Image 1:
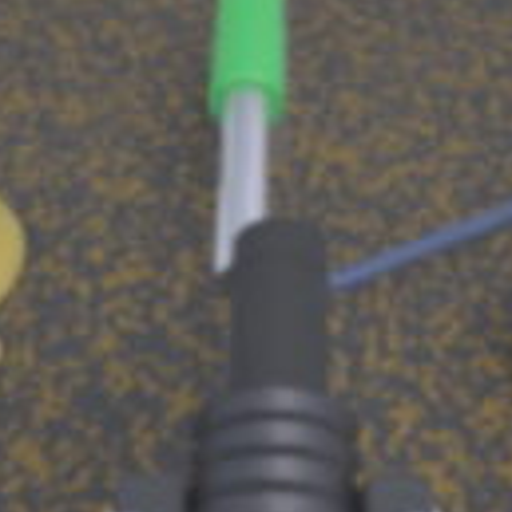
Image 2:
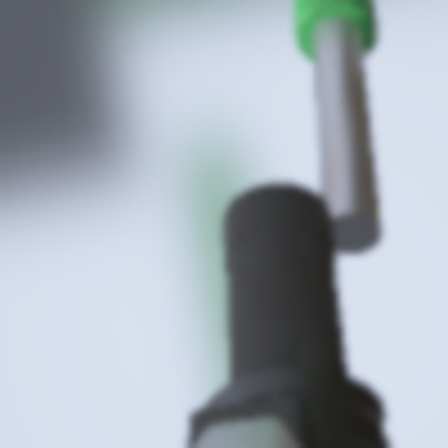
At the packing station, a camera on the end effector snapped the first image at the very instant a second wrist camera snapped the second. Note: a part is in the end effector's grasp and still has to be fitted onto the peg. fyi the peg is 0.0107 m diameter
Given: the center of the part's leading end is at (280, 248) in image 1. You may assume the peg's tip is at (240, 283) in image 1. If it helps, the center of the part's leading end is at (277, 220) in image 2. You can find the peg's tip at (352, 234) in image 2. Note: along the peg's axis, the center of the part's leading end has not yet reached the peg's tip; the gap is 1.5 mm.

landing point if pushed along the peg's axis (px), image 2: (277, 213)
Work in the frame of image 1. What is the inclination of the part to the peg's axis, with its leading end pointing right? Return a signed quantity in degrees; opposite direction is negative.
1
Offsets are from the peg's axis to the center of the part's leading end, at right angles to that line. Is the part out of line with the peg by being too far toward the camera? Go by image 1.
Yes
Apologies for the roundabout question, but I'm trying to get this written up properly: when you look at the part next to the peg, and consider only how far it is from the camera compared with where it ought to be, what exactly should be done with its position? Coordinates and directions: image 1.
Move it farther from the camera
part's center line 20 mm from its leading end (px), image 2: (284, 313)
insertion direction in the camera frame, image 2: [-0.01, -0.76, 0.65]
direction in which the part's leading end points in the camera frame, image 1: [0.02, -0.80, 0.61]
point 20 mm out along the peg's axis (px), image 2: (358, 324)
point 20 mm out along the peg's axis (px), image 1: (237, 363)
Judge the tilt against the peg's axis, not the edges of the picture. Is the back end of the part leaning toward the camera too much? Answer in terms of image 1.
No
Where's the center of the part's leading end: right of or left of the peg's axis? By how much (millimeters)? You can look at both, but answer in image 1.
right, 8 mm
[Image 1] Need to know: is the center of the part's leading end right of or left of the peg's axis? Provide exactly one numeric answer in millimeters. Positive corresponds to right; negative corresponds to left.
8
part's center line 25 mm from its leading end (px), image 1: (278, 357)
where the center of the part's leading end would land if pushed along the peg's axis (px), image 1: (280, 242)
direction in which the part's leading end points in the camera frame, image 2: [-0.06, -0.76, 0.64]
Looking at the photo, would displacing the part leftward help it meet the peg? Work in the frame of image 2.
No
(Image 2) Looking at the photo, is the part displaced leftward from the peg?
Yes
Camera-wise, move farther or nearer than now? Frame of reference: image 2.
Farther
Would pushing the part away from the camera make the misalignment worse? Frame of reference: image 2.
No
